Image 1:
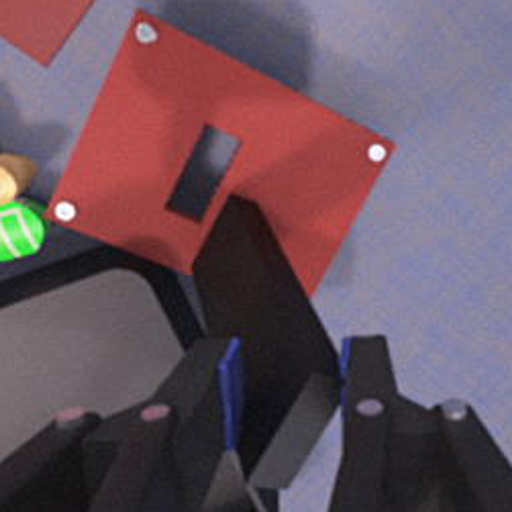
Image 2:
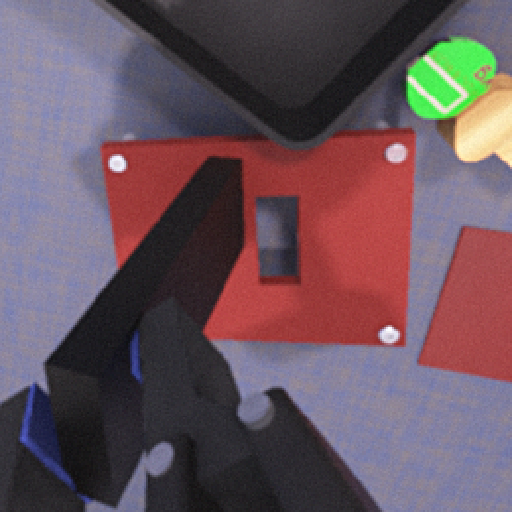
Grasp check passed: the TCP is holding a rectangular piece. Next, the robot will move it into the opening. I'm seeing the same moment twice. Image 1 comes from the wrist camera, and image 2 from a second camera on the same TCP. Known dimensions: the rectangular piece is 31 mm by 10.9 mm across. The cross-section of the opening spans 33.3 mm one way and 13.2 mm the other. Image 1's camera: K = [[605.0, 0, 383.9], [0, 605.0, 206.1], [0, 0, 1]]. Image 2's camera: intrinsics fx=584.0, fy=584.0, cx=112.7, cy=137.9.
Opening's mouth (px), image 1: [203, 175]
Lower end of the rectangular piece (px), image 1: [224, 234]
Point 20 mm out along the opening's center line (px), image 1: [197, 191]
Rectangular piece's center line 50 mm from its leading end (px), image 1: [253, 312]
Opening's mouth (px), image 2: [278, 242]
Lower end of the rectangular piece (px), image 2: [227, 200]
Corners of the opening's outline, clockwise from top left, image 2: [255, 197], [298, 196], [300, 285], [259, 285]
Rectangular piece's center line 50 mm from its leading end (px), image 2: [173, 288]
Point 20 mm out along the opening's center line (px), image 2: [281, 277]
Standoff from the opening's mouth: 1.5 mm
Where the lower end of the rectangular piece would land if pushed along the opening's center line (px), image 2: [227, 198]
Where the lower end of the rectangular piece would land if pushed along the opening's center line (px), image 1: [224, 233]

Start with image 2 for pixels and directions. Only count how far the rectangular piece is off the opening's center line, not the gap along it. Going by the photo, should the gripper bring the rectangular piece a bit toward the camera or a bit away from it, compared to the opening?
A bit away from the camera, 15.9 mm.

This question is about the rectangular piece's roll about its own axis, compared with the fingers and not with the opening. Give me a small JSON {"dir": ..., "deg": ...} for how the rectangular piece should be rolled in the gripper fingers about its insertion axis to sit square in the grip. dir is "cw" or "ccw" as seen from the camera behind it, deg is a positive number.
{"dir": "ccw", "deg": 33.6}

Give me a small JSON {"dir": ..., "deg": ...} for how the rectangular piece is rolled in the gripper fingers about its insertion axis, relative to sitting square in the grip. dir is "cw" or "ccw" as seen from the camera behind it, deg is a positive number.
{"dir": "cw", "deg": 33.6}

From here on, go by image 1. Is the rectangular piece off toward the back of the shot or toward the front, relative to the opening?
Toward the back

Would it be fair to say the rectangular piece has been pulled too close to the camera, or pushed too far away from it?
pushed
